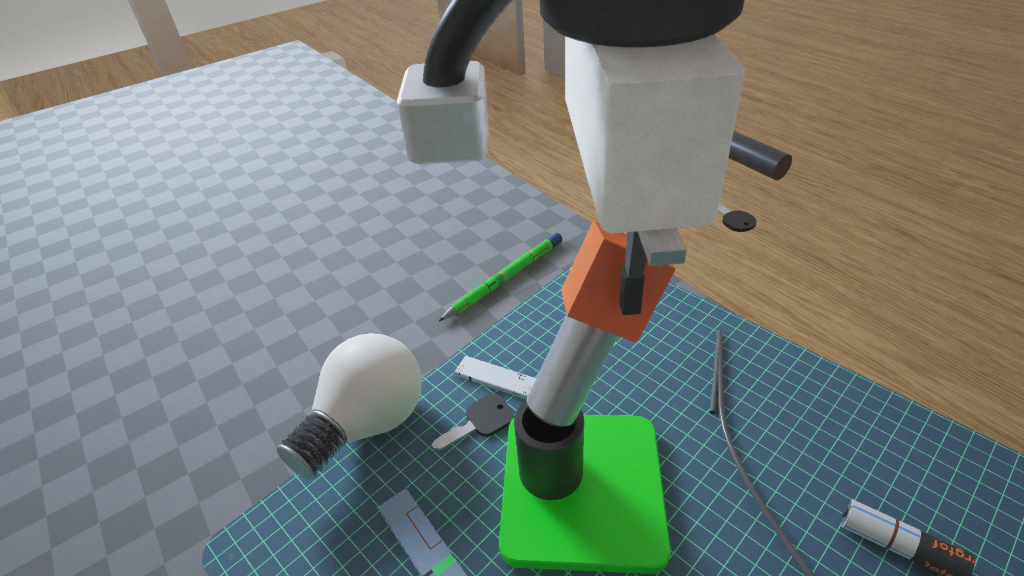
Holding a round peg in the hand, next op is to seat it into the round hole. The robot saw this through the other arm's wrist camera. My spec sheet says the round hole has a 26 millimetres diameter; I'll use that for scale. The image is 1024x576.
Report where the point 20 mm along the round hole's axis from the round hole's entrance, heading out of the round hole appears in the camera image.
(548, 393)

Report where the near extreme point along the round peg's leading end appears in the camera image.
(553, 425)

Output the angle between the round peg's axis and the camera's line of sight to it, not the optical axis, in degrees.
62.7

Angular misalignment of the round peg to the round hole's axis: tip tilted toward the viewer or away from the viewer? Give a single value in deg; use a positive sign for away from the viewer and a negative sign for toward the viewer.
-22.7

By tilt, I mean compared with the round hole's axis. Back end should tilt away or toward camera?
toward

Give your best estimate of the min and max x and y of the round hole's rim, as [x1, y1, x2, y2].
[522, 398, 575, 443]

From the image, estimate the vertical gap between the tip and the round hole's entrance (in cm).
0.59

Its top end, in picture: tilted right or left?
right

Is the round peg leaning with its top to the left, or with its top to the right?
Top to the right

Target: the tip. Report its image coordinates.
(549, 412)

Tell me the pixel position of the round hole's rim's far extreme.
(548, 398)

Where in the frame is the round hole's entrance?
(548, 420)

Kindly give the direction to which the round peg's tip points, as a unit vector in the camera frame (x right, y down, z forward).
[-0.38, 0.87, 0.31]

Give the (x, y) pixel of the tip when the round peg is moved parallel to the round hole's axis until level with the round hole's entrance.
(549, 419)

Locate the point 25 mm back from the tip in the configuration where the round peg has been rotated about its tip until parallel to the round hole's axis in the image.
(547, 378)

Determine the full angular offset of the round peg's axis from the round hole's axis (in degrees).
33.5
